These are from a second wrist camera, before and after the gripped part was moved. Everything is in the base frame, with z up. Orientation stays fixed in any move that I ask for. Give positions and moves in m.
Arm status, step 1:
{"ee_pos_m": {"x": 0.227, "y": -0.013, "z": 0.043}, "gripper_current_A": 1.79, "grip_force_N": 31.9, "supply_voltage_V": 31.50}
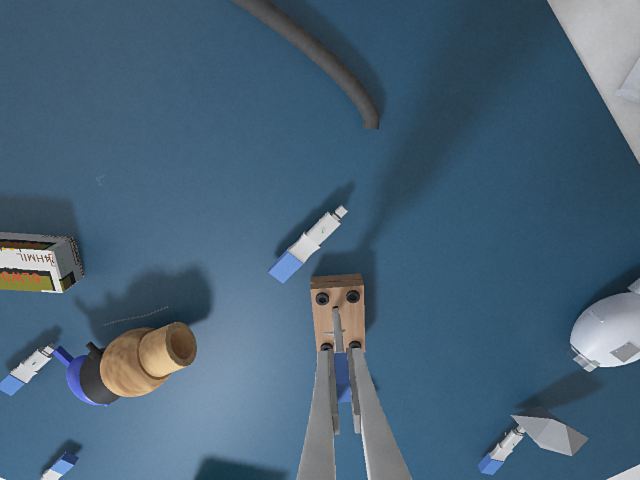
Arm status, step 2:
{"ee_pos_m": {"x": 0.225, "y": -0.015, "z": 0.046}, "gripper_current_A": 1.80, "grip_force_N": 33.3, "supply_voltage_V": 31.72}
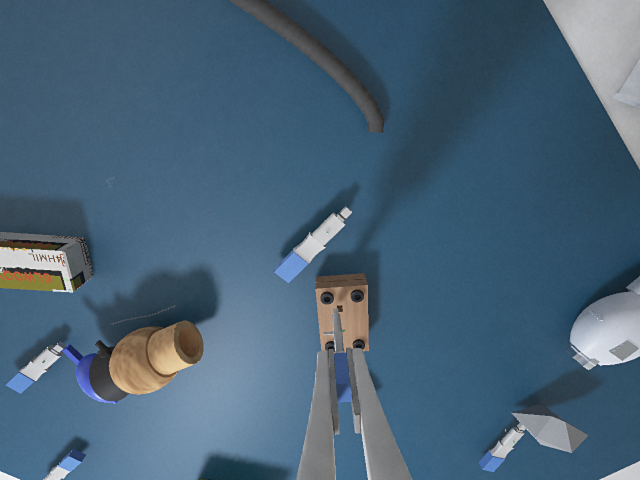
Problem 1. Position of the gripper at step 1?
{"x": 0.227, "y": -0.013, "z": 0.043}

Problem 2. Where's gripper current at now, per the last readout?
1.80 A
